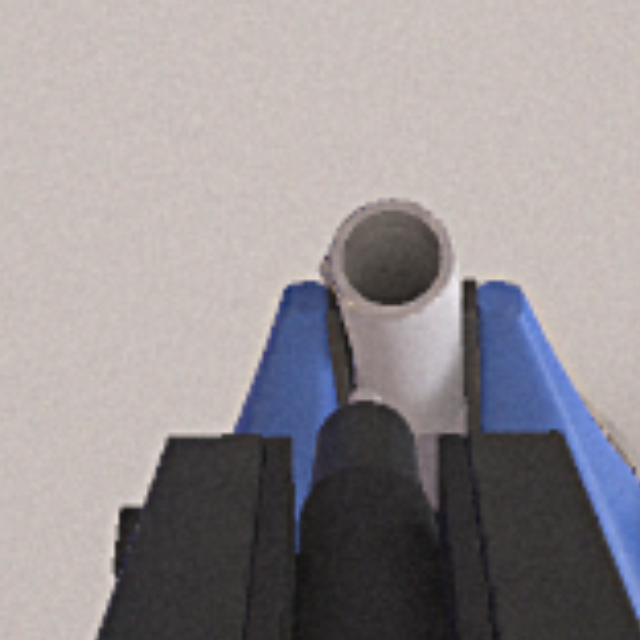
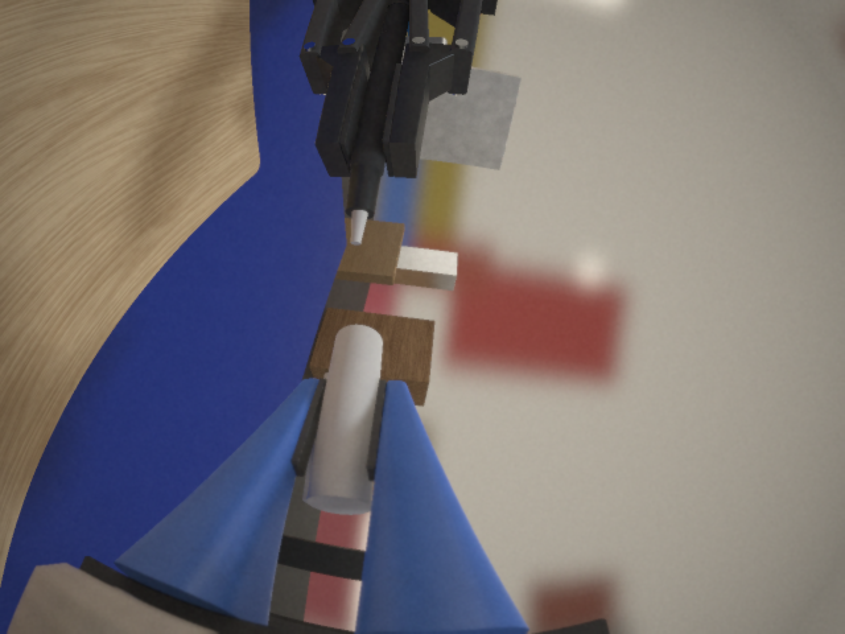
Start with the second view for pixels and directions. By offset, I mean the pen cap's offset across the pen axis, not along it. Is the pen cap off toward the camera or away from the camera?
away from the camera
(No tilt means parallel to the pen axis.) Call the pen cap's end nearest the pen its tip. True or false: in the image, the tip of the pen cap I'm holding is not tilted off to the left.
True
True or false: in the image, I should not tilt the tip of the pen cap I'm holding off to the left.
False
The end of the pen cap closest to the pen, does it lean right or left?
It leans right.
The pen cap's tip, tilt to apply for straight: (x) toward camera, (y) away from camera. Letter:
x
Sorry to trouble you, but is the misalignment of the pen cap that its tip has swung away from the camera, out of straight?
Yes
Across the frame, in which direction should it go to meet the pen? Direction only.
left
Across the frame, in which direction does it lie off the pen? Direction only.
right
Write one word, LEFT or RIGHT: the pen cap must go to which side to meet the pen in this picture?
LEFT
